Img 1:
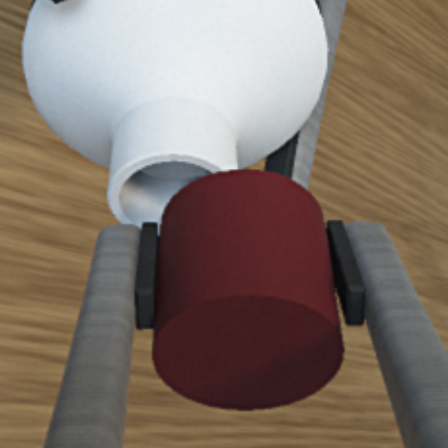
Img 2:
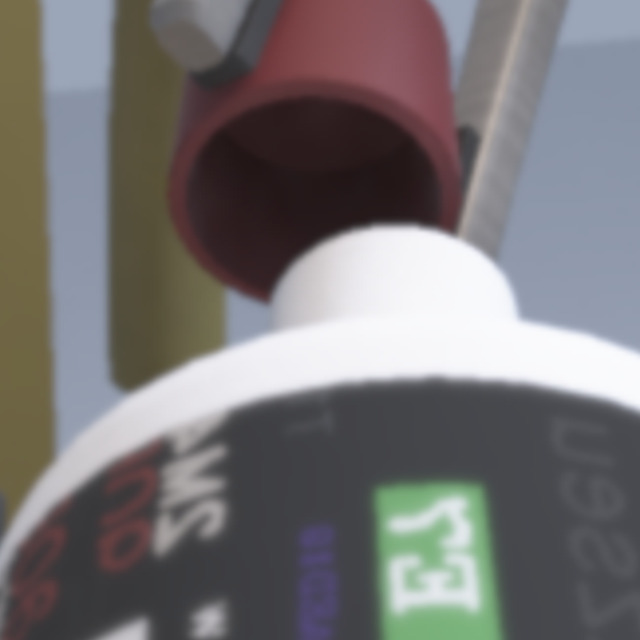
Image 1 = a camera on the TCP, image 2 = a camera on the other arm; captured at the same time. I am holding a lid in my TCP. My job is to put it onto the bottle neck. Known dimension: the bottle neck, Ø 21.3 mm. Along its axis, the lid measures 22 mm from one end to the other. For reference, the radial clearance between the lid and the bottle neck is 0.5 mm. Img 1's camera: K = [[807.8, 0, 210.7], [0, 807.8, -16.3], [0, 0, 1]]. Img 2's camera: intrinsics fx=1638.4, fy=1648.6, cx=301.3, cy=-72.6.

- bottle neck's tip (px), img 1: (173, 199)
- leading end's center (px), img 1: (242, 226)
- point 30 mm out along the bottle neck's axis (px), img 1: (170, 378)
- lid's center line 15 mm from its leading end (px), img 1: (245, 311)
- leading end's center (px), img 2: (313, 202)
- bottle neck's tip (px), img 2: (391, 322)
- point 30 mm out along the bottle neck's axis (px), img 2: (377, 115)
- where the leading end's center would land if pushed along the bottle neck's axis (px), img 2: (314, 245)
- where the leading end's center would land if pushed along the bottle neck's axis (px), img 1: (240, 198)

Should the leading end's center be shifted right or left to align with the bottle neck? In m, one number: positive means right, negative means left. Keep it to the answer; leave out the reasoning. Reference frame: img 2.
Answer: +0.0063

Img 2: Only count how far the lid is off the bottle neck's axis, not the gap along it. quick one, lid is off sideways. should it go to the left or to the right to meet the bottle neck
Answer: to the right
